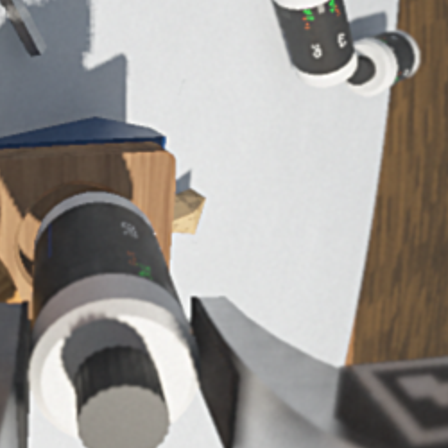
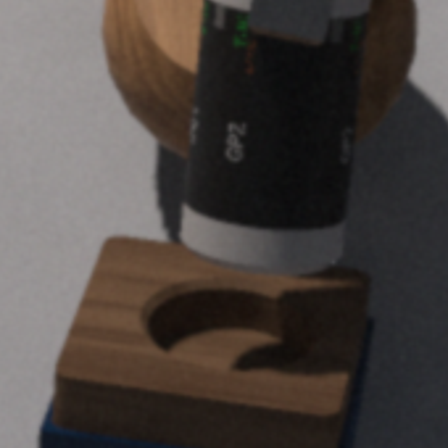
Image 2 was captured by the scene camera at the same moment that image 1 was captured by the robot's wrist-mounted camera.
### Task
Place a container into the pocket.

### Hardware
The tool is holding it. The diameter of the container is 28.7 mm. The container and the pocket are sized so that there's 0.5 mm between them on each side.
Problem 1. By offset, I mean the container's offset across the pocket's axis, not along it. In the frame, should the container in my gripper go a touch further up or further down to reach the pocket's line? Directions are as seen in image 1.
down

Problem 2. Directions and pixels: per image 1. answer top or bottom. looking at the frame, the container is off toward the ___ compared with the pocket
top

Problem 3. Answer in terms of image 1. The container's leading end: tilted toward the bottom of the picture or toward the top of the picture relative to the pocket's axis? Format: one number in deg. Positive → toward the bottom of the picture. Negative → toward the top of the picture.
-1

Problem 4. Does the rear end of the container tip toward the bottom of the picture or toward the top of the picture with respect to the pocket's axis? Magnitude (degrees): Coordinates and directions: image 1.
down, 1°

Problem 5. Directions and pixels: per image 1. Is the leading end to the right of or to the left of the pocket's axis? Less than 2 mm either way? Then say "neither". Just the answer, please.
neither

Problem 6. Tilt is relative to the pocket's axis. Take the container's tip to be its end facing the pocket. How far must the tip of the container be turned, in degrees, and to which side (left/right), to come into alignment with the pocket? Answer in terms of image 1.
14 degrees, left

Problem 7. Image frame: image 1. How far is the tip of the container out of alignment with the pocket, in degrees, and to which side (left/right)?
14 degrees, right

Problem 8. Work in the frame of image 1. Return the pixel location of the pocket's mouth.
(76, 242)

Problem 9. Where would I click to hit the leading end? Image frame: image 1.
(94, 247)

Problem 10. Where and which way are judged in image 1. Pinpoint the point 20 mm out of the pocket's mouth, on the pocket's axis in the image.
(100, 273)

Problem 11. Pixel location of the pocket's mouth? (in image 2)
(231, 323)

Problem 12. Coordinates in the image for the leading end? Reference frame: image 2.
(260, 255)

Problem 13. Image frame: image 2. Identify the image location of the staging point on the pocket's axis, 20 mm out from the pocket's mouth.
(239, 225)

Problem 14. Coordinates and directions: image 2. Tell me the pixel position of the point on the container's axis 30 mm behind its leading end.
(277, 90)

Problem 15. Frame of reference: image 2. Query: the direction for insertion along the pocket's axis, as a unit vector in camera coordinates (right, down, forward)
[-0.08, 0.88, 0.48]

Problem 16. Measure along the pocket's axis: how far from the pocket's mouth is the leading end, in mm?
14.7 mm

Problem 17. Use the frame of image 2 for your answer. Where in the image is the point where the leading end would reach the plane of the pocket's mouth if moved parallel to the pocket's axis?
(253, 326)

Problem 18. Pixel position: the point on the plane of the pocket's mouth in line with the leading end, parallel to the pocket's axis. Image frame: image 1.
(77, 227)
